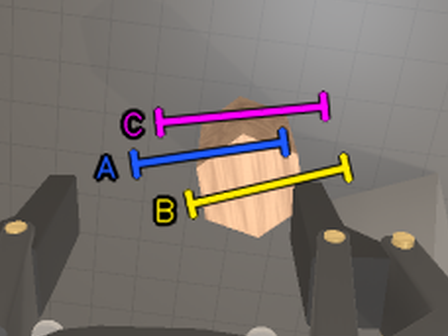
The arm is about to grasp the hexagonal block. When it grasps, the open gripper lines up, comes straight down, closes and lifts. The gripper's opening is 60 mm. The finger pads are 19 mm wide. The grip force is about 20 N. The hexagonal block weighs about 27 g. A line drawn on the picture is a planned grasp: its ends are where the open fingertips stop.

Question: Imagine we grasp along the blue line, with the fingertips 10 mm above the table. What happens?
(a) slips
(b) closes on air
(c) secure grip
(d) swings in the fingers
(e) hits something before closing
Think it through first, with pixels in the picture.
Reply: Open fingertips: (135, 164) and (284, 142)
Way in: a finger hits the hexagonal block at (290, 152).
Answer: e
